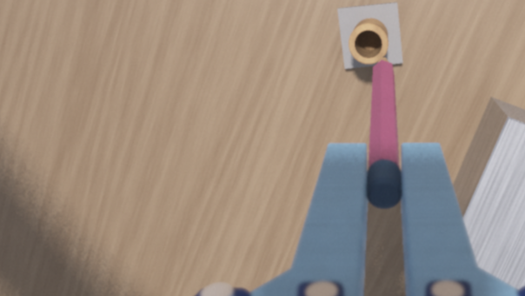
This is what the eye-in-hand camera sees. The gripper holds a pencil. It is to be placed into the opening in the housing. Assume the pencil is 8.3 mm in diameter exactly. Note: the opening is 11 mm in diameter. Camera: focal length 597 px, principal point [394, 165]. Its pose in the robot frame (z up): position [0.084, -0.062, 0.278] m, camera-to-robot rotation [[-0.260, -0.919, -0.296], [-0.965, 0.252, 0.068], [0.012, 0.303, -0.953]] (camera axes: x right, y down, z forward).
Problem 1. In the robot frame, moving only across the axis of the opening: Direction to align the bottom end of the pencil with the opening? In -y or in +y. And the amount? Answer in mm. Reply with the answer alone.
+y, 4.5 mm
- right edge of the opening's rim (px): [382, 44]
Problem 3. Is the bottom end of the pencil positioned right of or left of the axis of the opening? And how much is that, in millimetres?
right, 6.0 mm
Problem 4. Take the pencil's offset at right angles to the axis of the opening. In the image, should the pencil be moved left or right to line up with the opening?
Left
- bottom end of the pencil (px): [383, 57]
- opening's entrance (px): [368, 44]
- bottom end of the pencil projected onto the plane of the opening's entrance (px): [383, 57]
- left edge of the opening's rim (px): [354, 44]
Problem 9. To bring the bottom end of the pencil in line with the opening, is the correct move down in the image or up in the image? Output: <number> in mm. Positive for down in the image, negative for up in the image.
-5.1
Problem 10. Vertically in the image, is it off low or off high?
Low
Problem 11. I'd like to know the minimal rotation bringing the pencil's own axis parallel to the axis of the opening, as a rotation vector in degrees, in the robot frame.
[2, 8, 0]
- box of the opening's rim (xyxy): [354, 30, 382, 58]
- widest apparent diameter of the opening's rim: 28 px
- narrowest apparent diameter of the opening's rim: 27 px
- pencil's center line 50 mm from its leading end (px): [383, 99]
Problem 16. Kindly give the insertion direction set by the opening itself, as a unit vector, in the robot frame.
[0.00, 0.00, -1.00]
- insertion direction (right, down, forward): [-0.01, -0.30, 0.95]
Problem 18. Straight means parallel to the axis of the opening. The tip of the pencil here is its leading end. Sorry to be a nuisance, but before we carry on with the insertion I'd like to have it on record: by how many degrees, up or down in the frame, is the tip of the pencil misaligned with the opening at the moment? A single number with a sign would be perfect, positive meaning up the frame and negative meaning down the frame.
+8.2°
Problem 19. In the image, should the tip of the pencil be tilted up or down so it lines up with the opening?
down
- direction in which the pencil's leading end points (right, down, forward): [-0.02, -0.44, 0.90]
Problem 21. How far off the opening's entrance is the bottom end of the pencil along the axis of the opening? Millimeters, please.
Hard to tell when looking along the axis: about 0 to 11 mm. A side view would help.
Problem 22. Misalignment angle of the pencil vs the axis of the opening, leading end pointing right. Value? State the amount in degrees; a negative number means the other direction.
-0.4
